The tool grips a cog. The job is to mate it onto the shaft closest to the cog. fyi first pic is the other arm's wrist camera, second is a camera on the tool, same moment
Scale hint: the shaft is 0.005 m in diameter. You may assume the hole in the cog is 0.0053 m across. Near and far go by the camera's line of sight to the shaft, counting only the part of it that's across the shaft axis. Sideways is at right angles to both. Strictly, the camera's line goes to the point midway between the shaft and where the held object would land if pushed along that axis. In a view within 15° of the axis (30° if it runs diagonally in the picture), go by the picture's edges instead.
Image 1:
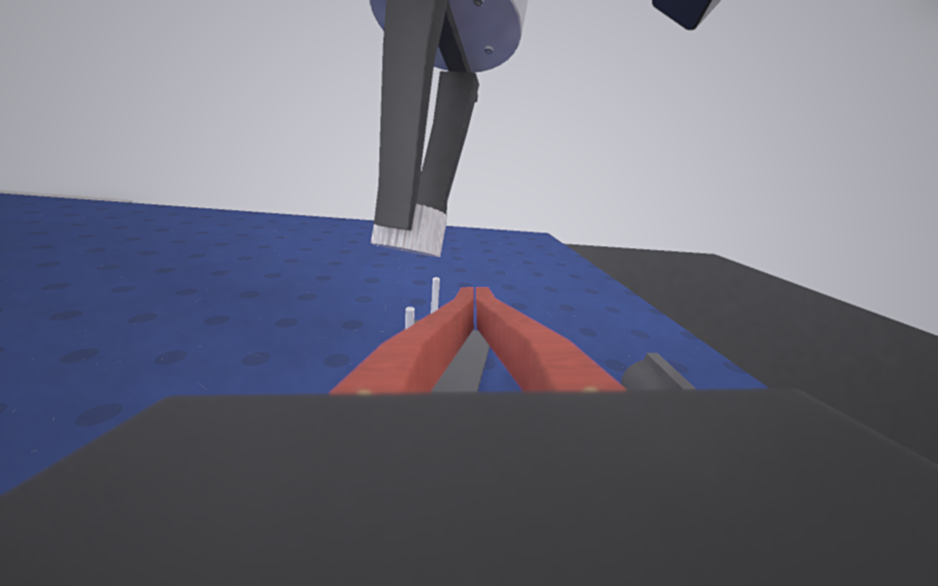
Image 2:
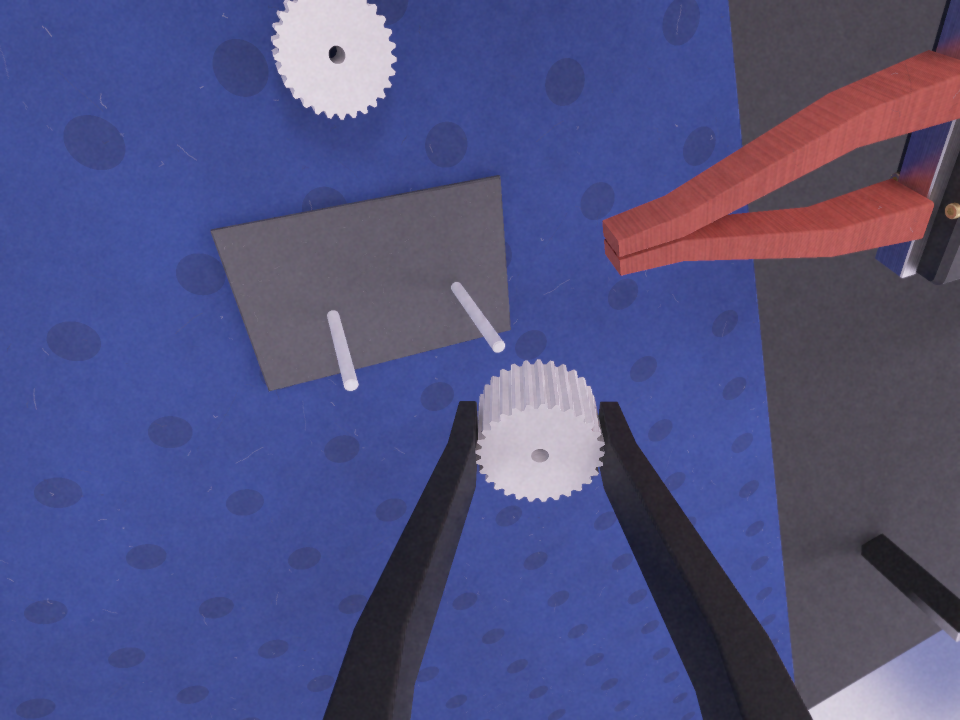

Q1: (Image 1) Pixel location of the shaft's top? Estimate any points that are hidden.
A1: [410, 308]
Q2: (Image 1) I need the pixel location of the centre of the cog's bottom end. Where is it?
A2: [406, 250]
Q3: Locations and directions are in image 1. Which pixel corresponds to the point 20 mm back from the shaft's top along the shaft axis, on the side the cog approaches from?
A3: [411, 276]
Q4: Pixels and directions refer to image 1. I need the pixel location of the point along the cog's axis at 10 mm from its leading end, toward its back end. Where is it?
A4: [409, 232]
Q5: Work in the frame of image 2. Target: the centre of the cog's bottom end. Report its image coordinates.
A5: [536, 408]
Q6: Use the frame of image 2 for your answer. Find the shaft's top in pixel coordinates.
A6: [499, 347]
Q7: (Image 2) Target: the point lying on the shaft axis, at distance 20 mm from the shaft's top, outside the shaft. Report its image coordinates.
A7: [519, 375]
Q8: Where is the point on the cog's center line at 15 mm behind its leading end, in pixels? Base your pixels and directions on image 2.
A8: [538, 438]
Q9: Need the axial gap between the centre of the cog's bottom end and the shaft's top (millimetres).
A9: 35.3
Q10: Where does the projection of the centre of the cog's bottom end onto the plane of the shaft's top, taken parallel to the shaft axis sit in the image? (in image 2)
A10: [499, 355]
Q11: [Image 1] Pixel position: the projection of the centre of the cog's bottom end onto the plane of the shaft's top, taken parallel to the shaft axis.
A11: [404, 307]
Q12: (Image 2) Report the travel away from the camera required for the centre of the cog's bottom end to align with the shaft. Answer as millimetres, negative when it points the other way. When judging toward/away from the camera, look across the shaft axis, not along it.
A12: -3.0
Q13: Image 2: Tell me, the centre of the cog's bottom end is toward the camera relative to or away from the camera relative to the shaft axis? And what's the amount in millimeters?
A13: 3.0 mm away
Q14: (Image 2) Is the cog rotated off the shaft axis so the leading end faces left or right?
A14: Right
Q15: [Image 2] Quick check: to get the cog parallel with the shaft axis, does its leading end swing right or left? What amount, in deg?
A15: 17.9° left
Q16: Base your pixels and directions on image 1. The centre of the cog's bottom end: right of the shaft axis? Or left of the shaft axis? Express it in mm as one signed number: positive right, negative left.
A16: -3.2
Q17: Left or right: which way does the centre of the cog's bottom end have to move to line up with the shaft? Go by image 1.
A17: Right
